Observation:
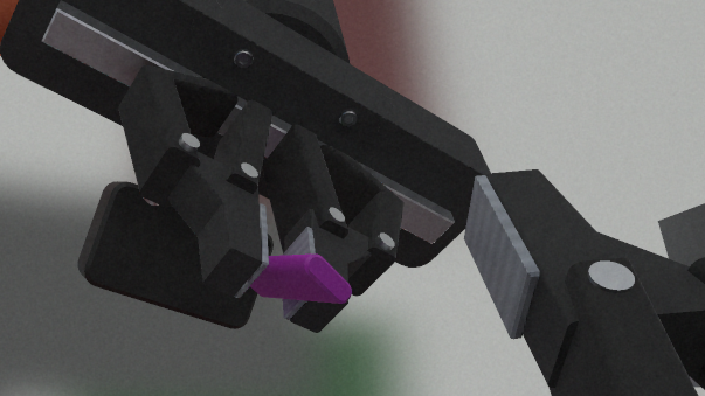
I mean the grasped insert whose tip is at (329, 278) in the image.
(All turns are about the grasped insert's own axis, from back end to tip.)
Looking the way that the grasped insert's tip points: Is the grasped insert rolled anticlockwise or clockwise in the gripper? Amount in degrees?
anticlockwise, 19°
